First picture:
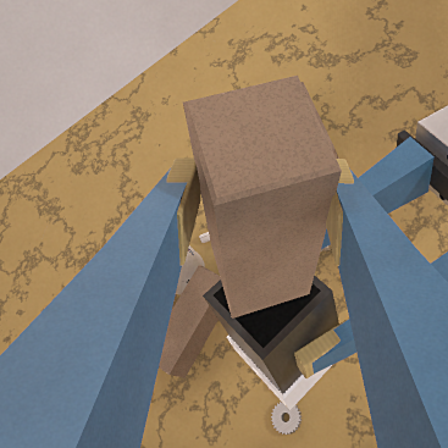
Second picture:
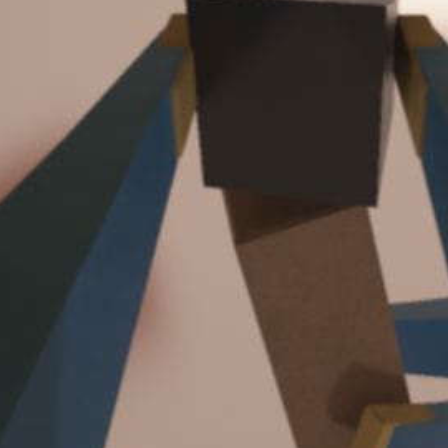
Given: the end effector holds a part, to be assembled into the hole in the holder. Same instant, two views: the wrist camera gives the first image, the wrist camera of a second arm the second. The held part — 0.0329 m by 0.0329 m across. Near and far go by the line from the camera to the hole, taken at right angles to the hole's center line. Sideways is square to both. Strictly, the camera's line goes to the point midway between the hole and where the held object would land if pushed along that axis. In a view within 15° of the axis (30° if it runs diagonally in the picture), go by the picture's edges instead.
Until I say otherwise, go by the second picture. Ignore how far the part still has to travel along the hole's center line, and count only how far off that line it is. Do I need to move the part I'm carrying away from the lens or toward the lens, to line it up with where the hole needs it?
I need to move it away from the lens.
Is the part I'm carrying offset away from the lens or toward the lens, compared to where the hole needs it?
It's offset toward the lens.
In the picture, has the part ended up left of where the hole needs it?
Yes
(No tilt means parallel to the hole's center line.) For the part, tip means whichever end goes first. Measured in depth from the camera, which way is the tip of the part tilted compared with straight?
Away from the camera
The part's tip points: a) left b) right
a
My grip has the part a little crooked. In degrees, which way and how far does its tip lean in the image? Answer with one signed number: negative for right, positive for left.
12°
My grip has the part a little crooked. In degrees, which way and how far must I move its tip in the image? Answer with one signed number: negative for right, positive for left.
-12°
